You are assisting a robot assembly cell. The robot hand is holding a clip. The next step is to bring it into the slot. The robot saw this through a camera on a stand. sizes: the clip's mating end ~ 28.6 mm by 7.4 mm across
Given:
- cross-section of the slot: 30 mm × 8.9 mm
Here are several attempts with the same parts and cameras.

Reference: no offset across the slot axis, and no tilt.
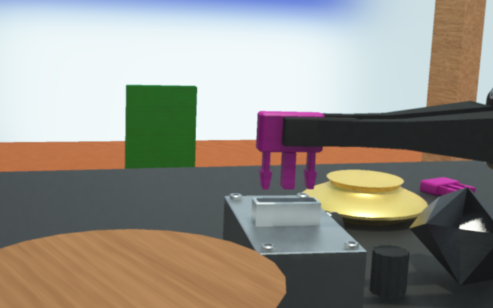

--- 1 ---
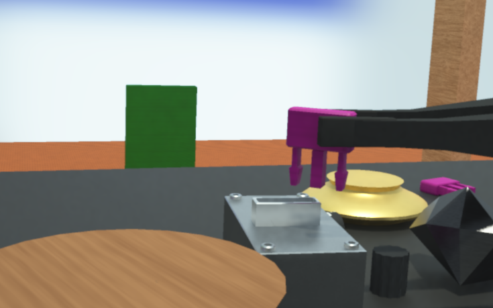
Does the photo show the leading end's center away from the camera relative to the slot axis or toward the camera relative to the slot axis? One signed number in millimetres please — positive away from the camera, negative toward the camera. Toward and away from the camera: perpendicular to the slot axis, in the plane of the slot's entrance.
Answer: -6.8

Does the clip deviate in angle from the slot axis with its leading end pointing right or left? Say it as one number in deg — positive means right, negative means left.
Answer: 0

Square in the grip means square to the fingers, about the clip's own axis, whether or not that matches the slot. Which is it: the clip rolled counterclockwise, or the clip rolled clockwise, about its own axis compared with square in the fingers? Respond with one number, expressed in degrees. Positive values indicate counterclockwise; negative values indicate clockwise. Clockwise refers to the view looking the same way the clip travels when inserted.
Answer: -31

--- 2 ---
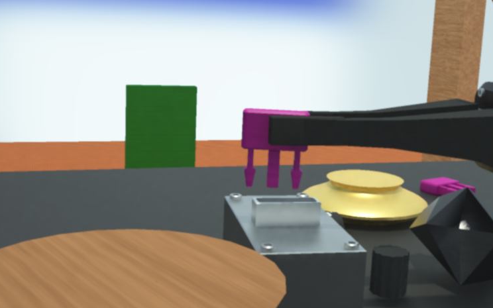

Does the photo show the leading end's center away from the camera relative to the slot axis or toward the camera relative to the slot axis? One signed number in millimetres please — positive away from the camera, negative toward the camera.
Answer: -1.3

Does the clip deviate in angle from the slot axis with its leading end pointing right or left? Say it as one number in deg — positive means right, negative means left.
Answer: 0

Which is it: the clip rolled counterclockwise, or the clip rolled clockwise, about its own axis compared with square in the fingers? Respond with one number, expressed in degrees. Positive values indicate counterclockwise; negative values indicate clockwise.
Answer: -12

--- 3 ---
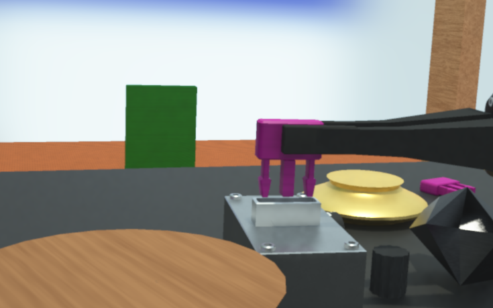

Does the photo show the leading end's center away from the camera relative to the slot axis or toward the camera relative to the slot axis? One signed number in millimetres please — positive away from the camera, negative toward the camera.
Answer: -0.1

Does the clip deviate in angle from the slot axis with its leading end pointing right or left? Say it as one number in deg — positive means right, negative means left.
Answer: 0

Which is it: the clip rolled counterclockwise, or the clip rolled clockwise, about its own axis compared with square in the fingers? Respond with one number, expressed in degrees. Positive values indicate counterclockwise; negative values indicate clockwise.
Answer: 0

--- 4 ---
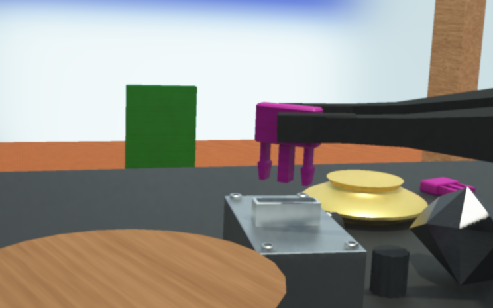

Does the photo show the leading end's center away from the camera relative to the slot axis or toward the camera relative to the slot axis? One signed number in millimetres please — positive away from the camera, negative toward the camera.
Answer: -2.8

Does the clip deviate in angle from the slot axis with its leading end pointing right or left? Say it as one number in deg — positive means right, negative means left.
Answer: 0

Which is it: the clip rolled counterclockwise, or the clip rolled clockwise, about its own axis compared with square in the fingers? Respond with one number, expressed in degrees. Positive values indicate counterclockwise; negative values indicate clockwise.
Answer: -22

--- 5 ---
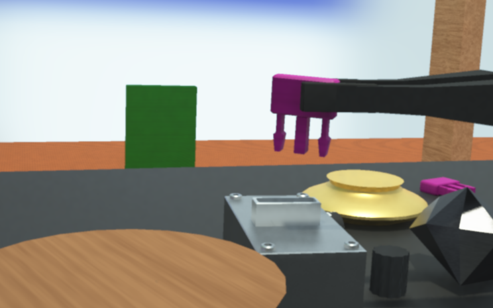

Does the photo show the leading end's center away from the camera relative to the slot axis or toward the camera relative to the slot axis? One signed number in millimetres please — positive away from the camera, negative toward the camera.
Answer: +2.7

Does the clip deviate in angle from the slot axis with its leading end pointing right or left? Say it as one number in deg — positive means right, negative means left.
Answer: -1

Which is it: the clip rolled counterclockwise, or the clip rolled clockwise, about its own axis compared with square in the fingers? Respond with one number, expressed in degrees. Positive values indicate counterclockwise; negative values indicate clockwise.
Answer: -28

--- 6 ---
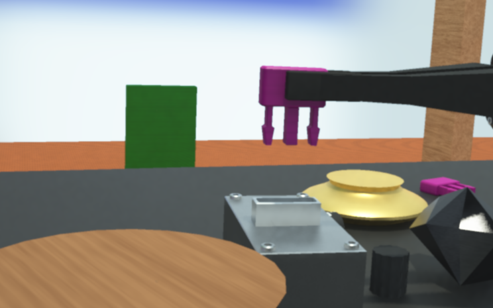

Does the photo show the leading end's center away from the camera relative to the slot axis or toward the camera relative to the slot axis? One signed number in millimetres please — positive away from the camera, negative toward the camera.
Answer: -0.2

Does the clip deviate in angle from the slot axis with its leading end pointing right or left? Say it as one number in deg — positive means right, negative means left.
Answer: 0

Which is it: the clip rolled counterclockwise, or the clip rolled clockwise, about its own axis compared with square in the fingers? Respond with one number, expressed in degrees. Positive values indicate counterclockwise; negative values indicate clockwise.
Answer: 0

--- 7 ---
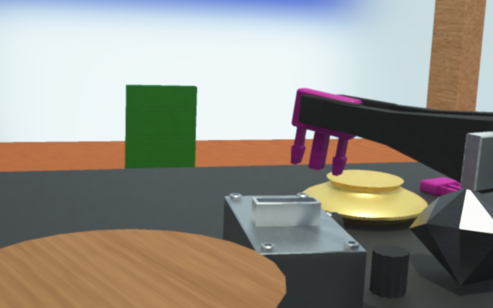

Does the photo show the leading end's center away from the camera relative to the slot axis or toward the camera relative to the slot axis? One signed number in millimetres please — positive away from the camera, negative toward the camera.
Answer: +3.1

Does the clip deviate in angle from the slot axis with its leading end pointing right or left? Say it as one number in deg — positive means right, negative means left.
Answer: -6

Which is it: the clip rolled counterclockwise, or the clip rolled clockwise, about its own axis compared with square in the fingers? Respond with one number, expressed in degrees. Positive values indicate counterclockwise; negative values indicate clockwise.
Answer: +22
